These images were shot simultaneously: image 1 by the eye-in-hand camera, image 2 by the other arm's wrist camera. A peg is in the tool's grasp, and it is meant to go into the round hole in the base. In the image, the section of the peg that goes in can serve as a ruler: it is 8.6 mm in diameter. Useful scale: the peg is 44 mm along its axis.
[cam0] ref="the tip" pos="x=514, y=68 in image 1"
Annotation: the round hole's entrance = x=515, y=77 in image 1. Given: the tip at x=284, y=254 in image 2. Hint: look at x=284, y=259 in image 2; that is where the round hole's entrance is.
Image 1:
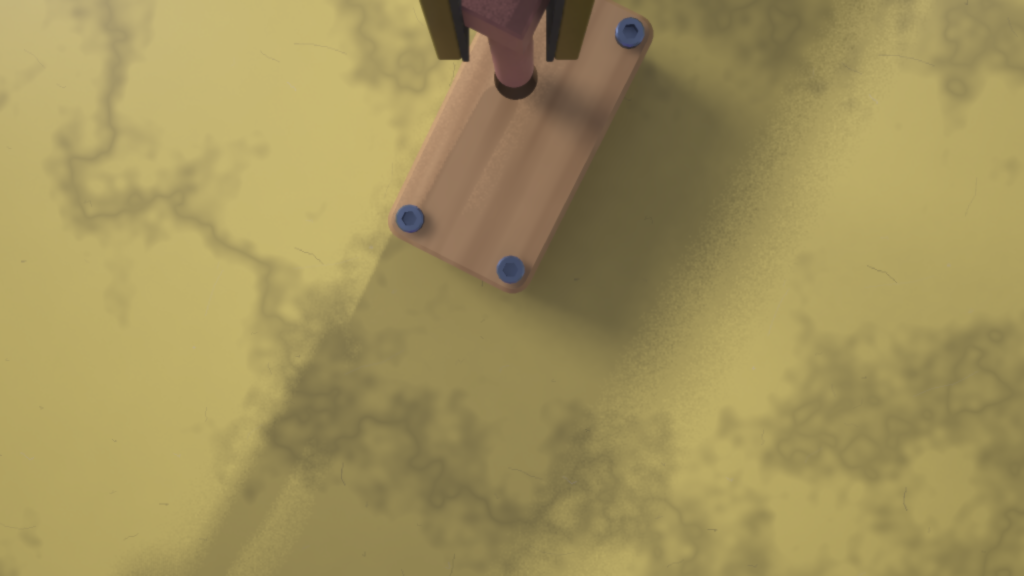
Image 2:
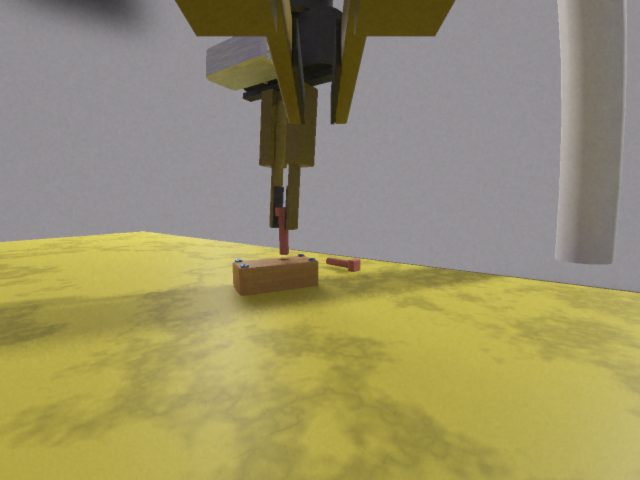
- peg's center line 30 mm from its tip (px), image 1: x=508, y=18
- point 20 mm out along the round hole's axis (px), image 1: x=512, y=49
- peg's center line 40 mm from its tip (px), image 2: x=283, y=211
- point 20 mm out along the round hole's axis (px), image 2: x=283, y=237
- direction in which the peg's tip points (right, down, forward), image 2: [0.01, 0.99, 0.12]
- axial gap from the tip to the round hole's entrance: 4.4 mm
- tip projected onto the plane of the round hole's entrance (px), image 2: x=284, y=259
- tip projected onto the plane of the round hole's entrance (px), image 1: x=514, y=74
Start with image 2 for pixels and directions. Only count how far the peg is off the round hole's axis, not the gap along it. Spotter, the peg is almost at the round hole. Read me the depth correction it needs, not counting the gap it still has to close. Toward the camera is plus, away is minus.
+0.7 mm
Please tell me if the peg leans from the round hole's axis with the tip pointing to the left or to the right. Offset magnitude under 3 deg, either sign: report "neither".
neither
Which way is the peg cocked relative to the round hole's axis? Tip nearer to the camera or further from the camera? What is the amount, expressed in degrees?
0 deg
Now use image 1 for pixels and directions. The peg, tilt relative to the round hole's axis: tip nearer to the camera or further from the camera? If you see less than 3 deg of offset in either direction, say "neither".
neither
